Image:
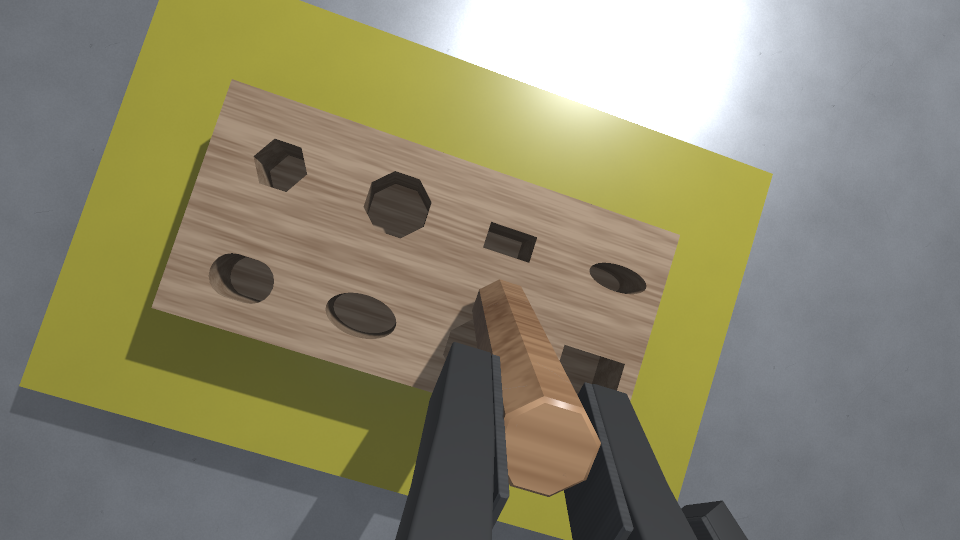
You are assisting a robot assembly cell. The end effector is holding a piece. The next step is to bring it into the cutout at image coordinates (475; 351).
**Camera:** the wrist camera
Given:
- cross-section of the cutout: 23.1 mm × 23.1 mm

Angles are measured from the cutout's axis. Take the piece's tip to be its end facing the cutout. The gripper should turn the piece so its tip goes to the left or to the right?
So the tip goes to the left.

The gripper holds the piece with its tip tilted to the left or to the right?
The tip is tilted to the right.

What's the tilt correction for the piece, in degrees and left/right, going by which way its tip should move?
5° left

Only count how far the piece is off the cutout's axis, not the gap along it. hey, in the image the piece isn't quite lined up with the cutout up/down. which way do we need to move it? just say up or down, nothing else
down

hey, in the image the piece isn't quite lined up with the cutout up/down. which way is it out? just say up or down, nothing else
up

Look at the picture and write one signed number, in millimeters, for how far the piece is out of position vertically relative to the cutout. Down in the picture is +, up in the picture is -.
-17.2 mm

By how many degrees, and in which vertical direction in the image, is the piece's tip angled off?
13° up

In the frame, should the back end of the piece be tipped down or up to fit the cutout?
up

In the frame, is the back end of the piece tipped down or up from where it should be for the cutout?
down

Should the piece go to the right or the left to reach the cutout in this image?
The left

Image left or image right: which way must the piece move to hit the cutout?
Image left

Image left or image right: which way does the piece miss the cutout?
Image right
